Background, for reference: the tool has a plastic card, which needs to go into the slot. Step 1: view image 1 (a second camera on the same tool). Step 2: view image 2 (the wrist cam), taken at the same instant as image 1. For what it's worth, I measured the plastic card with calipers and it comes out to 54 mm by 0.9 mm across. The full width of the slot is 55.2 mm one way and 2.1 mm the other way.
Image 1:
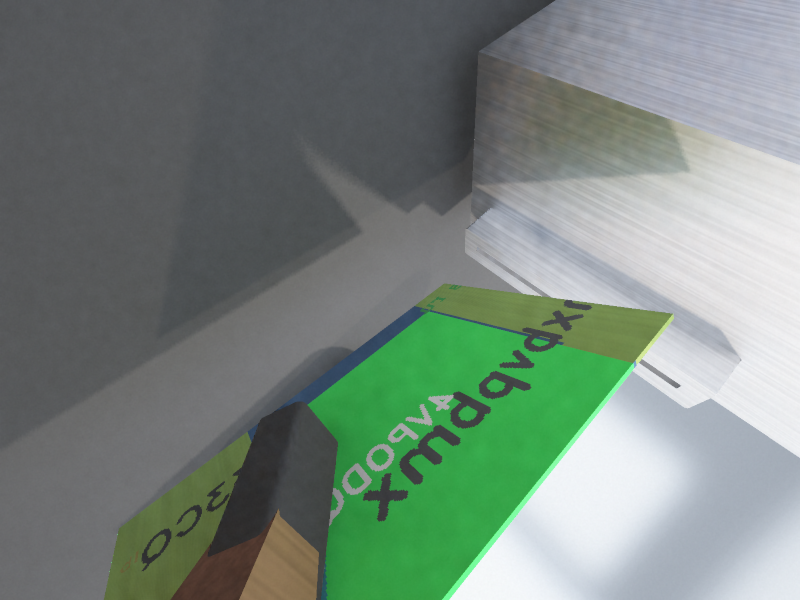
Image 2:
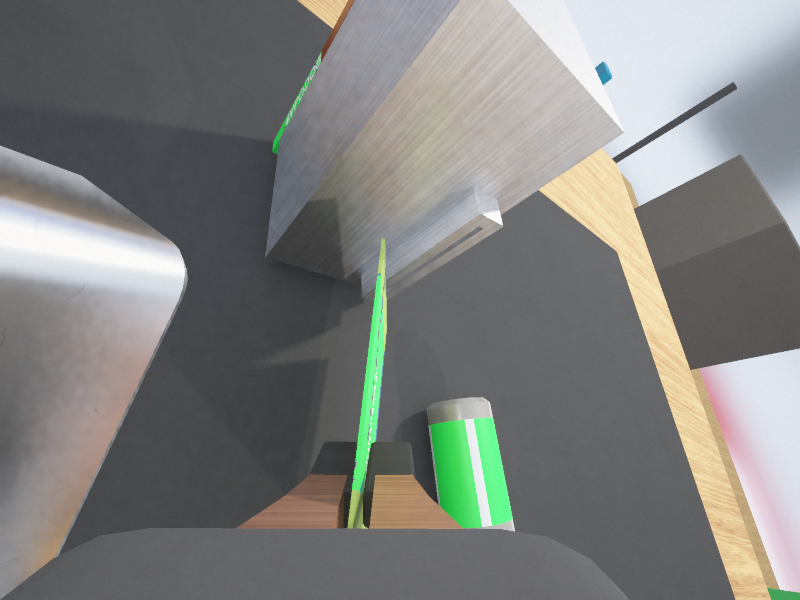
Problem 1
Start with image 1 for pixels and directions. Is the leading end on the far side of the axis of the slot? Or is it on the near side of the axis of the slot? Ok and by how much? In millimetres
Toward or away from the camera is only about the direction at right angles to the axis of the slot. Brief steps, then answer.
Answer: Image 1: leading end at [525, 295], slot at [563, 308]
Image 2: leading end at [384, 291], slot at [421, 267]
Let g be the gap along the axis, d the offset away from image 1's camera, and s the offset to the right in image 1
s ≈ -7.8 mm
In image 1 it looks 2.8 mm out along the axis: 0.85 g + 0.53 d + 0.03 s = 2.8
In image 2 it looks -13.0 mm across the axis (right is positive): 0.58 d + 0.82 s = -13.0
Solving: g = 10.7 mm, d = -11.4 mm
So: 11.4 mm to the near side

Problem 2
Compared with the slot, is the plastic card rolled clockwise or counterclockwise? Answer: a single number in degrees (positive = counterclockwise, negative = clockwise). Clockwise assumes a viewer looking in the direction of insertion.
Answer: 36

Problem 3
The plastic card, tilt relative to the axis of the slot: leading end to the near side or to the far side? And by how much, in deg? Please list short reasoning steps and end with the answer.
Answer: If it were straight, the plastic card would be seen about 60° from end-on
It's seen about 52° from end-on
Its rear end leans 60 - 52 = 8° to the near side, so its leading end points to the far side
So: 8 degrees to the far side
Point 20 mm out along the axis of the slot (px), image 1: [509, 363]
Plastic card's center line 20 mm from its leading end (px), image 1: [461, 351]
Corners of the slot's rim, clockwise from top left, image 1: [477, 247], [680, 384], [674, 387], [477, 251]
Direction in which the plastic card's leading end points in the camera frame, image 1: [0.75, -0.54, 0.38]
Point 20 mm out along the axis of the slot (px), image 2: [426, 319]
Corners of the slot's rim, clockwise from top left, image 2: [376, 295], [478, 227], [482, 229], [380, 296]
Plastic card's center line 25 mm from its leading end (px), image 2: [377, 362]
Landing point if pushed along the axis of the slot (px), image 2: [383, 264]
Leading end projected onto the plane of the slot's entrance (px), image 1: [556, 265]
